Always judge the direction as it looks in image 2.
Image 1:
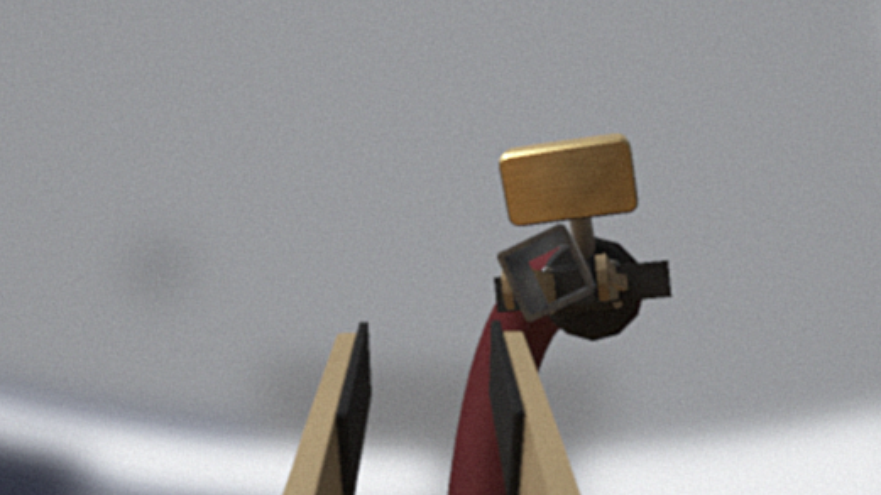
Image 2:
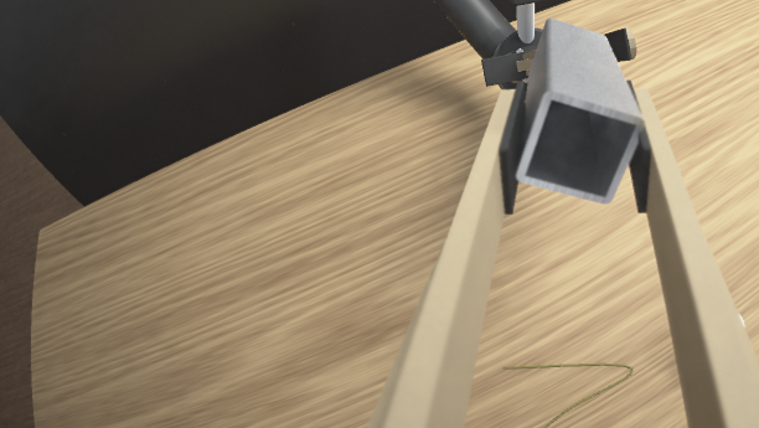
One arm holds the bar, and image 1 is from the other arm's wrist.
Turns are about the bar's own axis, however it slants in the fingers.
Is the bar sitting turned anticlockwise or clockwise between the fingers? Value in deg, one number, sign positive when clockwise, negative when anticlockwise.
19.5
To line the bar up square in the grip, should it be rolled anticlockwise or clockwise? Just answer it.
Anticlockwise
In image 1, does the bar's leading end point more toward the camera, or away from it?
Toward
